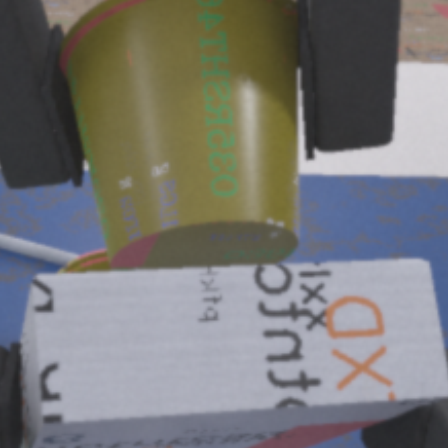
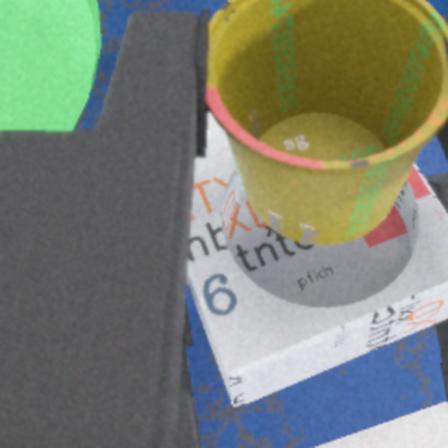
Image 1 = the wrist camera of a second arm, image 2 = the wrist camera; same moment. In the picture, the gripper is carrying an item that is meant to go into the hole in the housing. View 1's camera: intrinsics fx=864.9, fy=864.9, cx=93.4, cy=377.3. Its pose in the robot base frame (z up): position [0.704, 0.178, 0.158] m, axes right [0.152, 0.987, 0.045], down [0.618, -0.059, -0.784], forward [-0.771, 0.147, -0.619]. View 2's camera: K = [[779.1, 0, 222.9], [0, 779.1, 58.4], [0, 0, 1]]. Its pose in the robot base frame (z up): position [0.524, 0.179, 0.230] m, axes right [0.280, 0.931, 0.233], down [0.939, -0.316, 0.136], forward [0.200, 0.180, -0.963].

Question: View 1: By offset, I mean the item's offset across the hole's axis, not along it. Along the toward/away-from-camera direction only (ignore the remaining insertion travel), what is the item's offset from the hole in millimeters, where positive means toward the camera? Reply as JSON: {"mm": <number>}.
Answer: {"mm": -2.6}

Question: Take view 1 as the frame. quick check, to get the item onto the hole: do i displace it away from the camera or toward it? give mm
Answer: toward the camera, 2.6 mm
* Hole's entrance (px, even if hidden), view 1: (208, 314)
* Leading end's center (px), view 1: (203, 256)
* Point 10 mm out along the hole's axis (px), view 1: (201, 255)
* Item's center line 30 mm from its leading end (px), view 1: (184, 92)
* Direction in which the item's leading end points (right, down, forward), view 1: [0.08, 0.98, -0.20]
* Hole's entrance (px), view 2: (318, 212)
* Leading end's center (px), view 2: (319, 174)
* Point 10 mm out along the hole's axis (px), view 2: (320, 187)
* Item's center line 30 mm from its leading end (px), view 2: (325, 83)
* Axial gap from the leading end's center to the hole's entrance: 10.7 mm
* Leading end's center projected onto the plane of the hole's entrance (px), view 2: (318, 200)
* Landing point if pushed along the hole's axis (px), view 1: (210, 318)

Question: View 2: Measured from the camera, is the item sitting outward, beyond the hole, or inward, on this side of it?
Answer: Outward
